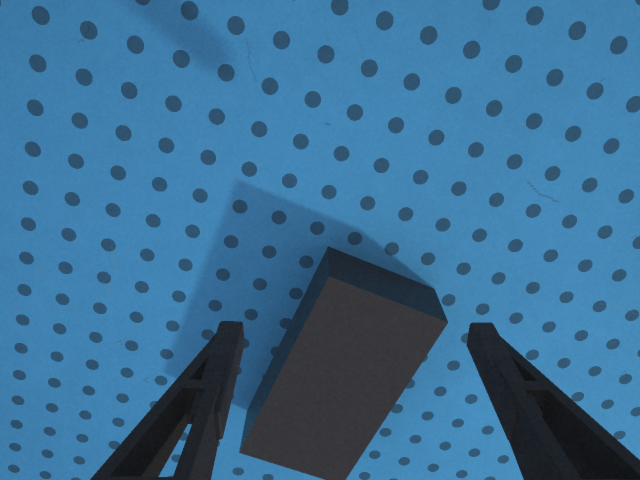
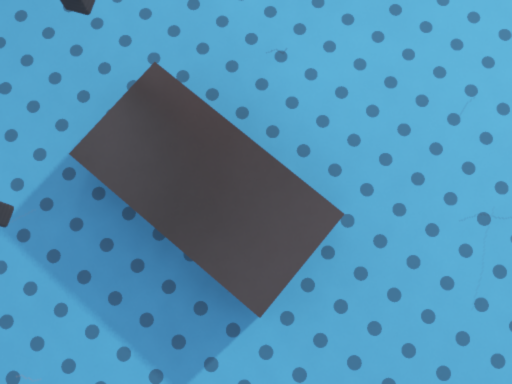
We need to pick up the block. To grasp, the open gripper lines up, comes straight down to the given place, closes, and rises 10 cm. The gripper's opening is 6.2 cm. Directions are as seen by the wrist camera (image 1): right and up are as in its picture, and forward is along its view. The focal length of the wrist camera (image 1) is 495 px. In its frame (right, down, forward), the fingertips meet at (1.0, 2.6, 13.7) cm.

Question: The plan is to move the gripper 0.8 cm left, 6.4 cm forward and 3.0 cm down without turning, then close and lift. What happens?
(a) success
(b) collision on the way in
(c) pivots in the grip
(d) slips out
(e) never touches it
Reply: a

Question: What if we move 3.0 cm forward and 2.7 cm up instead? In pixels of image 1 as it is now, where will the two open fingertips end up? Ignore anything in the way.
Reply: (257, 237) and (441, 238)

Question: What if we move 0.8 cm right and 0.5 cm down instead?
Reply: (273, 349) and (497, 350)

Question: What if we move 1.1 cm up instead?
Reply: (244, 292) and (467, 293)

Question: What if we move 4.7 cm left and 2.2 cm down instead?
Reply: (75, 413) and (299, 414)

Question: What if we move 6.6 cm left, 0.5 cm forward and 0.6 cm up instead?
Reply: (17, 309) and (232, 310)

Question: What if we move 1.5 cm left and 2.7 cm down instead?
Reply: (190, 429) and (413, 430)

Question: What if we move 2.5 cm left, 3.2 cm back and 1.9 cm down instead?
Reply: (104, 452) and (397, 454)

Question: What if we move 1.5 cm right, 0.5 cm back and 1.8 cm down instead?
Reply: (295, 403) and (527, 404)
